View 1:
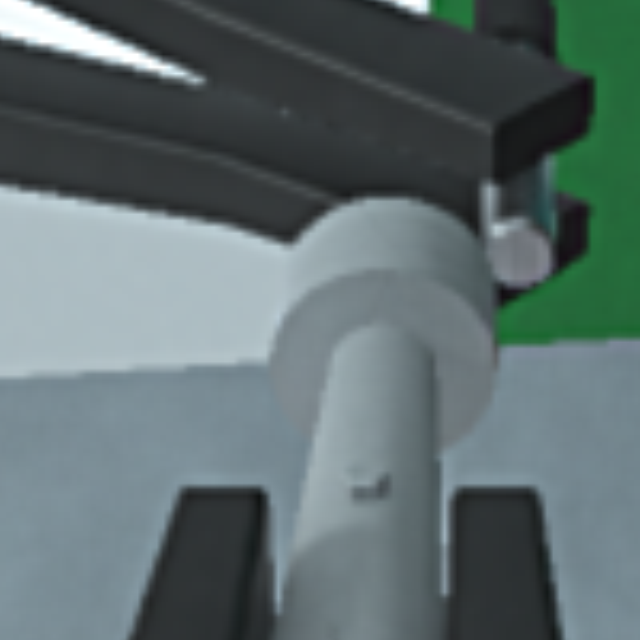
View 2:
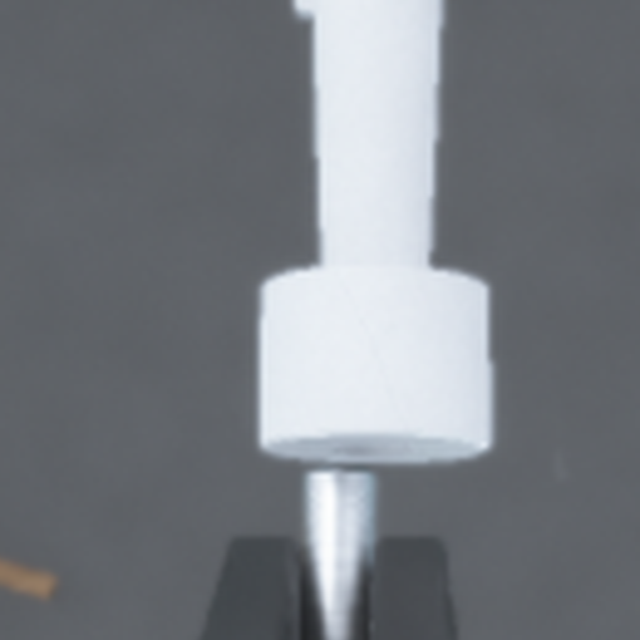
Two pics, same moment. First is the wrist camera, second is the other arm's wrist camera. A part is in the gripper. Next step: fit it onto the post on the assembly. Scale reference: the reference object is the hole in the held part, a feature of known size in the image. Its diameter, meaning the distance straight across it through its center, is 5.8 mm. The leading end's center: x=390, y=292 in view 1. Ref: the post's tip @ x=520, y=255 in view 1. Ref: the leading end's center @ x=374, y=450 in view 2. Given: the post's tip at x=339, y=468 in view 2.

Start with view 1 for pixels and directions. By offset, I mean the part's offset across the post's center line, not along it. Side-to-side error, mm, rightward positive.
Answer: -9 mm
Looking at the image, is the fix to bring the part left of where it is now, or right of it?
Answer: The fix is to bring it right.
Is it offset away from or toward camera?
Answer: Away
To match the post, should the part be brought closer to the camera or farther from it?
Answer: Closer
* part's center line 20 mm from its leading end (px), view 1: x=377, y=444
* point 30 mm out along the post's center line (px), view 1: x=525, y=494
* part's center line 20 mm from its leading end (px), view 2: x=376, y=159
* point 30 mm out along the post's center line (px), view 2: x=342, y=68
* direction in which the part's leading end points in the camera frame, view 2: [0.00, 0.99, -0.12]
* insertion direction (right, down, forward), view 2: [0.00, 0.99, -0.12]
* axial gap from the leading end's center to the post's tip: 0 mm
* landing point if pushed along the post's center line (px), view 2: x=374, y=452
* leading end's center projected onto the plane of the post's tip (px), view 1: x=390, y=291
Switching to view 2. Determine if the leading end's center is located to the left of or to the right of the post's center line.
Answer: right
